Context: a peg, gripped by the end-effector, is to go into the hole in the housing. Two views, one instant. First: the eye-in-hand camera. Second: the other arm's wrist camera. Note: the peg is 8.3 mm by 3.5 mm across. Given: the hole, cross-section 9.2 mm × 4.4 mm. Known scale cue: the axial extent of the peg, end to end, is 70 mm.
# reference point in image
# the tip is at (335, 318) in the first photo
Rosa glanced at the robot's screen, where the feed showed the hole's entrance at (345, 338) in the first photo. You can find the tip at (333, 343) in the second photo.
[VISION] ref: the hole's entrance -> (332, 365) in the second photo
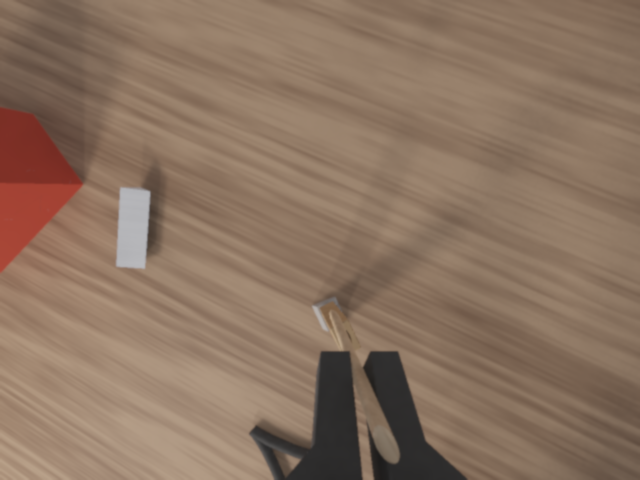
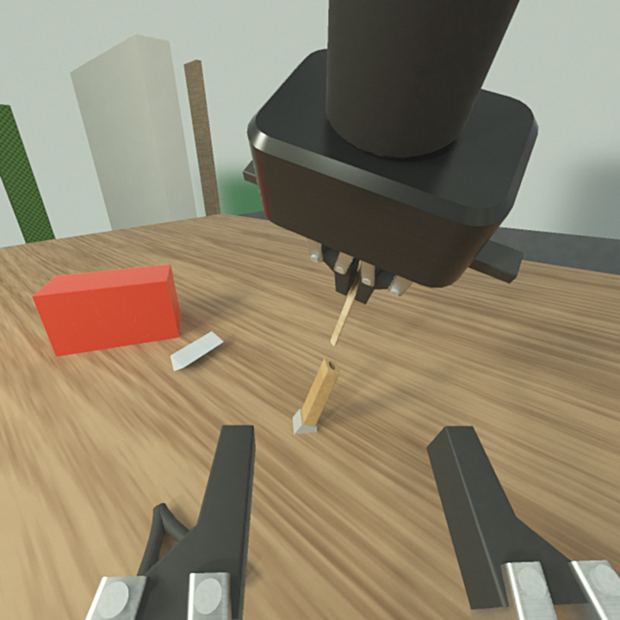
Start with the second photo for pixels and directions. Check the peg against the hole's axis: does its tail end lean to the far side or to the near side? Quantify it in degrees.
Near side, 5.1 degrees

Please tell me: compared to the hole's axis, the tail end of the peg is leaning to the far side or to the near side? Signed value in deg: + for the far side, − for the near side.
-5.1

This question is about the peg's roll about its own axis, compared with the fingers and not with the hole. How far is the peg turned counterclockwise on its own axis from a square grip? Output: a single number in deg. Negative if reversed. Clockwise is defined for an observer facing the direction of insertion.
29.7

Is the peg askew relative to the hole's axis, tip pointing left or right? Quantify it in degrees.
Right, 1.7 degrees

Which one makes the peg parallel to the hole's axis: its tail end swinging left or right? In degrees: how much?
Right, 1.7 degrees

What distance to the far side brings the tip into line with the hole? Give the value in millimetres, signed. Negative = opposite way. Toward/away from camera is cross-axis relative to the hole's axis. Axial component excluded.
-11.3

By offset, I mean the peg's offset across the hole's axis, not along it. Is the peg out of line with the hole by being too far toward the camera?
No
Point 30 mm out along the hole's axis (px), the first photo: (362, 365)
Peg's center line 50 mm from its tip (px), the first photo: (362, 385)
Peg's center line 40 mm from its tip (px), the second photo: (354, 290)
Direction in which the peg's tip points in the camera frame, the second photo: [-0.29, 0.85, 0.43]
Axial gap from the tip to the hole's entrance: 9.4 mm
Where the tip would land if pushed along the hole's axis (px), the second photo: (327, 354)
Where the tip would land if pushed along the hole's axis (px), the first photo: (332, 313)
